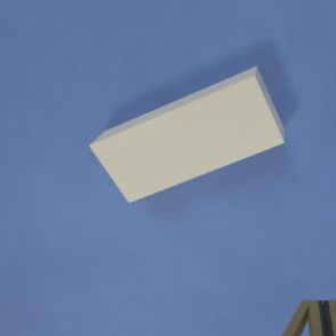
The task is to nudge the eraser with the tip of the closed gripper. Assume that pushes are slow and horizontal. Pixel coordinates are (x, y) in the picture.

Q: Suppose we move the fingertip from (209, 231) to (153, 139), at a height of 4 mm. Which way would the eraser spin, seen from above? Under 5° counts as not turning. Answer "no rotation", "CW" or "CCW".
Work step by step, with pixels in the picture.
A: In the picture, it goes mostly up.
The center of mass is at (190, 136).
The push's line passes left of the center of mass.
Pushing up, left of the center of mass, turns it clockwise.
Answer: CW
